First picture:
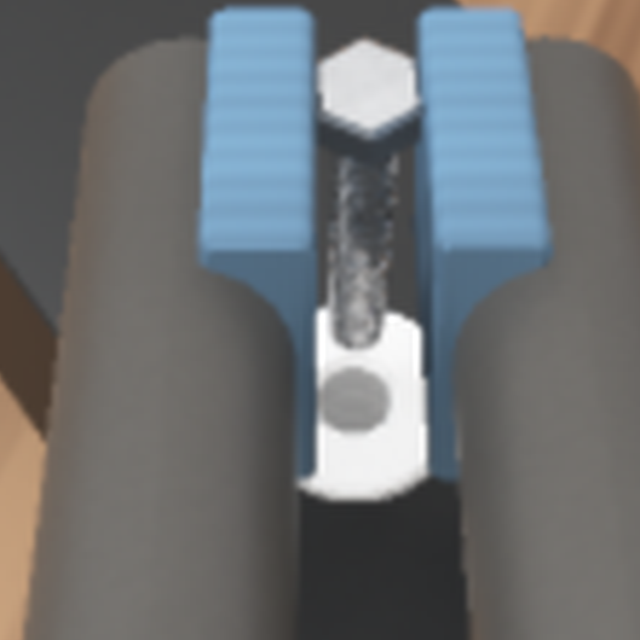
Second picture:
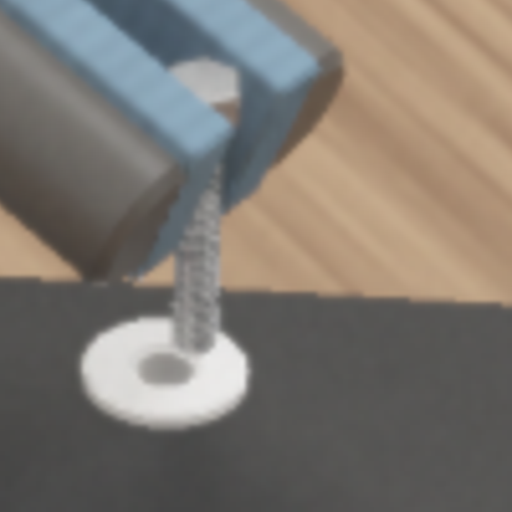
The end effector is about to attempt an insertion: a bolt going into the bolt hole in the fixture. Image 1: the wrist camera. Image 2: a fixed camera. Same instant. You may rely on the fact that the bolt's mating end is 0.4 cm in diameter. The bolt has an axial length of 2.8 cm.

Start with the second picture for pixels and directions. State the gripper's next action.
Shift the bolt 2.4 mm to the left and 1.8 mm further from the camera. Then push it straight in.
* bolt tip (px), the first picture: [355, 329]
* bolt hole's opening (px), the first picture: [354, 395]
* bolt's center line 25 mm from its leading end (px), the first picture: [366, 112]
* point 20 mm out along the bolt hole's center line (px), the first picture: [360, 236]
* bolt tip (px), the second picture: [194, 343]
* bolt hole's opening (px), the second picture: [165, 364]
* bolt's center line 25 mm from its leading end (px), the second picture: [202, 105]
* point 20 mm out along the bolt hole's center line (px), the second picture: [172, 175]
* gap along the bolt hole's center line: 3.7 mm
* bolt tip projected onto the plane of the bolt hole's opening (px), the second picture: [192, 378]
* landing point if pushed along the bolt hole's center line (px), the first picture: [354, 356]
